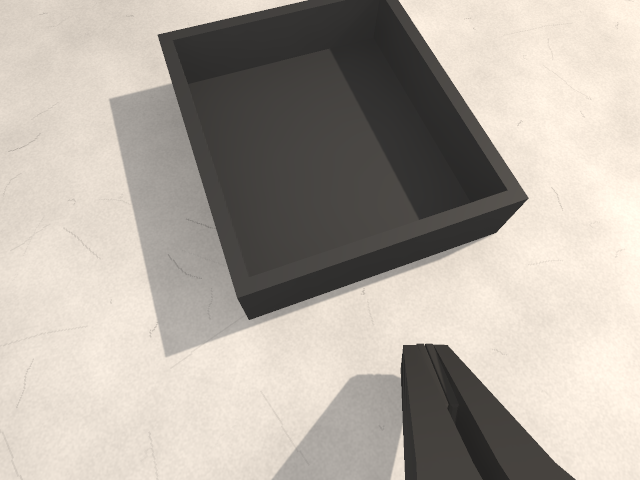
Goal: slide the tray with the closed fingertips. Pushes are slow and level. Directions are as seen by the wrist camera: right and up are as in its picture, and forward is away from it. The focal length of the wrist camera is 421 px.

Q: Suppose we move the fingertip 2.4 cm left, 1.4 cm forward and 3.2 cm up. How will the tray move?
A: It slides, and turns clockwise by about 10° (seen from above).
